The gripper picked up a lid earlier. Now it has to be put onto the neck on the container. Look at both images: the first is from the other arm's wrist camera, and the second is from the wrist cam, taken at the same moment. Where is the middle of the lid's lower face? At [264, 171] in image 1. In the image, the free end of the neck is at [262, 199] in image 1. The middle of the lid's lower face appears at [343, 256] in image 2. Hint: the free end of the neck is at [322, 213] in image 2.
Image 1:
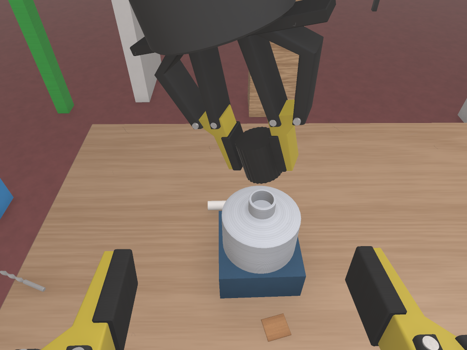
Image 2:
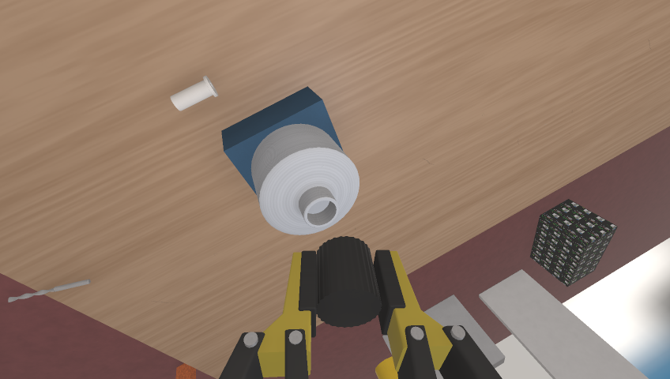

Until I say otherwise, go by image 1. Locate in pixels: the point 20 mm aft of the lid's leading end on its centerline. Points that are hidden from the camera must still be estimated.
[258, 149]
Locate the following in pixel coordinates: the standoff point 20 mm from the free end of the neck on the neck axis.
[264, 182]
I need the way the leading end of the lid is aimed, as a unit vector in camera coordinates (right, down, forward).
[0.29, 0.75, 0.60]
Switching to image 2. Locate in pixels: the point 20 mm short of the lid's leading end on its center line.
[346, 289]
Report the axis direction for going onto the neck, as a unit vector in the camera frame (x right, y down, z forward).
[-0.35, -0.53, 0.77]
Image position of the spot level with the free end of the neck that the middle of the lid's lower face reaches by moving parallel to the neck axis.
[322, 216]
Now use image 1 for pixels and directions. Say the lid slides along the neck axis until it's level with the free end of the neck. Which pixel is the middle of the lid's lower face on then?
[261, 200]
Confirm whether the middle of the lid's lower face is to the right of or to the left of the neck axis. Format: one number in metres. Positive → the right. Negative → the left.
-0.0005
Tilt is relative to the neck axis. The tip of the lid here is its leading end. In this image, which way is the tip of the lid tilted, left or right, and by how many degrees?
Right, 17.1 degrees
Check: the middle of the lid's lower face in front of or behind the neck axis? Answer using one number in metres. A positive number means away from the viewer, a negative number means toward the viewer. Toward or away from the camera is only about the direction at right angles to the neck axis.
-0.0022
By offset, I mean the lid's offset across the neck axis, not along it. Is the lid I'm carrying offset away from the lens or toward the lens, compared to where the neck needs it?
It's offset toward the lens.
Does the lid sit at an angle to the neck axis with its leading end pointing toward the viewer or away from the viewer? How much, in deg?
3.7 deg toward
